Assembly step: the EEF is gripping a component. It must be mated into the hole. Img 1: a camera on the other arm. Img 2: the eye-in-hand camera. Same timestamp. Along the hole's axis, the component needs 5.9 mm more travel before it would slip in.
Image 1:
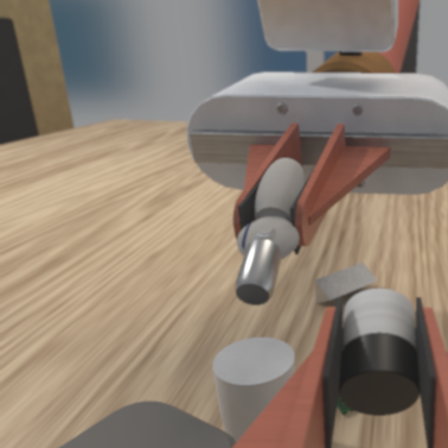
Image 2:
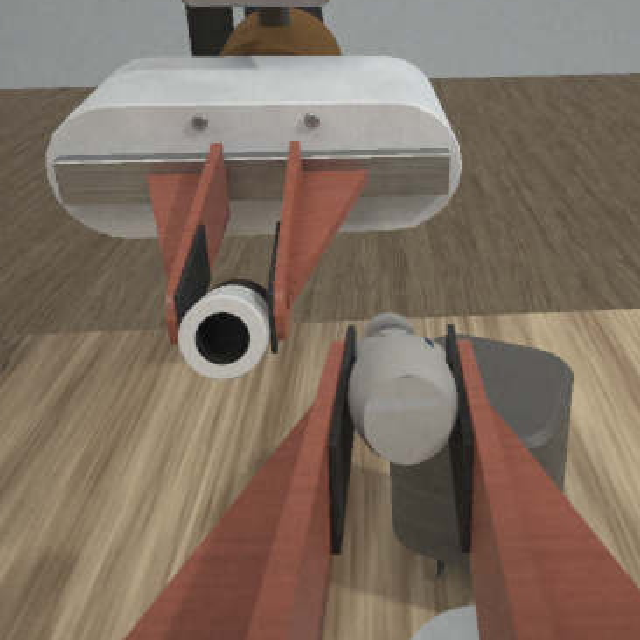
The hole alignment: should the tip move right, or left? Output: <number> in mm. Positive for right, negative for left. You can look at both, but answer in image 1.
33
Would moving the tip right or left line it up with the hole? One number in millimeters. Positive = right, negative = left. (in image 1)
33
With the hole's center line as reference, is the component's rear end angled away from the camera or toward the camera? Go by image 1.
Toward
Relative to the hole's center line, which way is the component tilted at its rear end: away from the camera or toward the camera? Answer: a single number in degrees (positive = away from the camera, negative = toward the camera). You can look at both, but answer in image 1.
-3
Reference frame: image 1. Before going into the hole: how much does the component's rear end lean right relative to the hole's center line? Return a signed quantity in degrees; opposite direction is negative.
1
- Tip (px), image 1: (252, 294)
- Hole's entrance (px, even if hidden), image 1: (379, 311)
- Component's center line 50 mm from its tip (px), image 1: (284, 182)
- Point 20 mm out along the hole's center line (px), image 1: (379, 258)
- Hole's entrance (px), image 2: (222, 338)
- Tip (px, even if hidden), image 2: (388, 337)
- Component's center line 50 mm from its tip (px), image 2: (404, 405)
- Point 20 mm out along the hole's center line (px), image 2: (204, 364)
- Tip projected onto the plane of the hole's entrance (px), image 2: (386, 330)
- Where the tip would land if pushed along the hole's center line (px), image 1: (248, 311)
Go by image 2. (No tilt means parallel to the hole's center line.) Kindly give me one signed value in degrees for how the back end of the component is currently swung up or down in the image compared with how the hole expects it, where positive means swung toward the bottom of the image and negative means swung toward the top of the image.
-3°
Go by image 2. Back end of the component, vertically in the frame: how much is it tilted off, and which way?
3°, up
